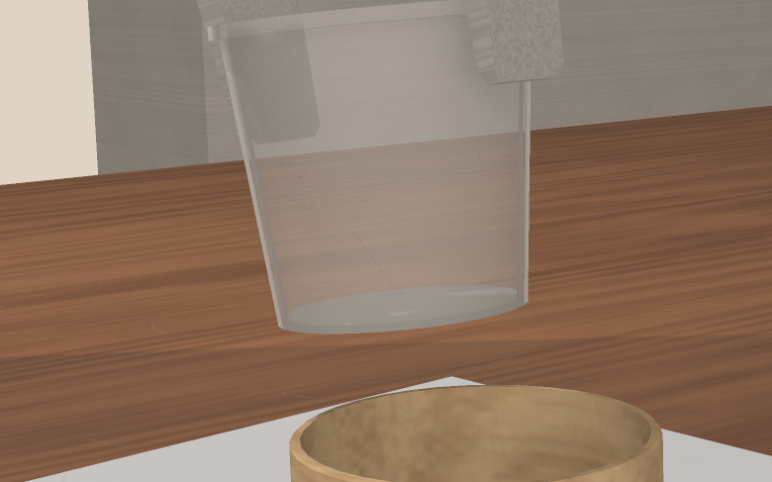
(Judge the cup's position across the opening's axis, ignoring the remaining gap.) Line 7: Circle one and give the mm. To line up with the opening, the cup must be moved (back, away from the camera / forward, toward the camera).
Forward, toward the camera, 15 mm

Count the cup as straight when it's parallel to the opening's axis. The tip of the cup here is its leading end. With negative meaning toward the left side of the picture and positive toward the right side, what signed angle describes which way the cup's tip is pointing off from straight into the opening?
+3°

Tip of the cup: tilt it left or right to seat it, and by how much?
Left by 3°

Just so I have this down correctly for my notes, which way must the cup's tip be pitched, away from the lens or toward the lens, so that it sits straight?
Away

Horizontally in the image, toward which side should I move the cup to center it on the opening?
The right.

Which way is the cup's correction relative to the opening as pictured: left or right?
Right

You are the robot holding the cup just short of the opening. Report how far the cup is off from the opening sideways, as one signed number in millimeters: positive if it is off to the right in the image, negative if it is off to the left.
-10 mm
